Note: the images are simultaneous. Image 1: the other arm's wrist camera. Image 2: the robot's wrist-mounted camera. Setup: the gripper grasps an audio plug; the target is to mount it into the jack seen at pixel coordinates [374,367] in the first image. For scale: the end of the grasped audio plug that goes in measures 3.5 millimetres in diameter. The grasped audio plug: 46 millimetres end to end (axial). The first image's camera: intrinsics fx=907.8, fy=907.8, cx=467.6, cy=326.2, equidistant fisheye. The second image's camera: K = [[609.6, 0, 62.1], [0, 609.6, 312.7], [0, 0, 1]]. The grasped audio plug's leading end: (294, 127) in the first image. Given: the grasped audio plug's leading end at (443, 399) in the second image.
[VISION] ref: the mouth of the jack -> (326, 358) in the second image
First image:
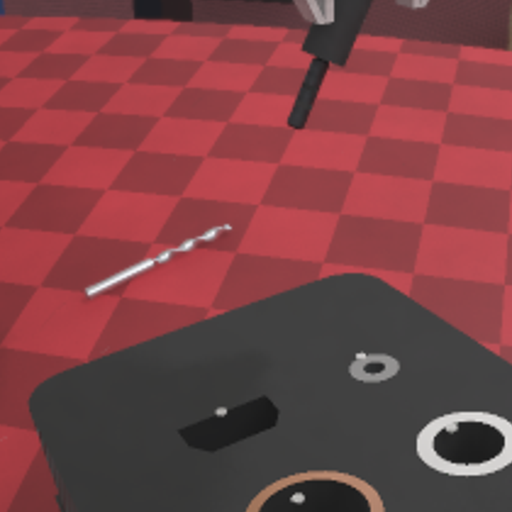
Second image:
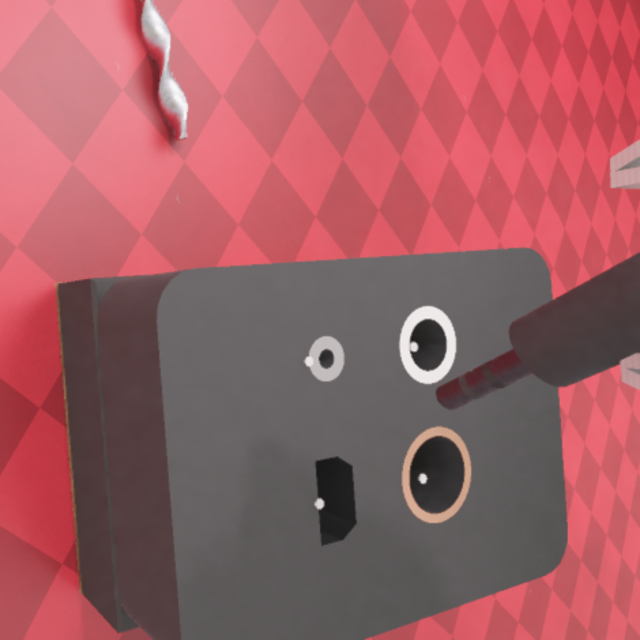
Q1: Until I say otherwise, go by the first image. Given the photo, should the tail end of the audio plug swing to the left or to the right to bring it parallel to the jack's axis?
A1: Left

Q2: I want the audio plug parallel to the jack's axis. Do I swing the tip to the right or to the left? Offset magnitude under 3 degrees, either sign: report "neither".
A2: Right
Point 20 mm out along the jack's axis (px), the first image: (365, 274)
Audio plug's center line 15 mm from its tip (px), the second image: (549, 348)

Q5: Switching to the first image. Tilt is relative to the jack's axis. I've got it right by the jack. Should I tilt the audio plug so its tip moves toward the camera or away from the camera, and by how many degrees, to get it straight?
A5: Tip away from the camera, 12°

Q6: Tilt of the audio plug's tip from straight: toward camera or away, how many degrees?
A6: Toward, 12°
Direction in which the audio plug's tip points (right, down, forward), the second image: [-0.30, 0.51, 0.81]
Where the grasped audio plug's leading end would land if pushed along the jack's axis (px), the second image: (242, 373)
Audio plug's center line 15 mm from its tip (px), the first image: (324, 54)

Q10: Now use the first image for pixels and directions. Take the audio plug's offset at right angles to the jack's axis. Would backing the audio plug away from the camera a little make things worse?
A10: Yes

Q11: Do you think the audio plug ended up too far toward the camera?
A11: No
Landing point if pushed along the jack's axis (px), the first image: (317, 325)
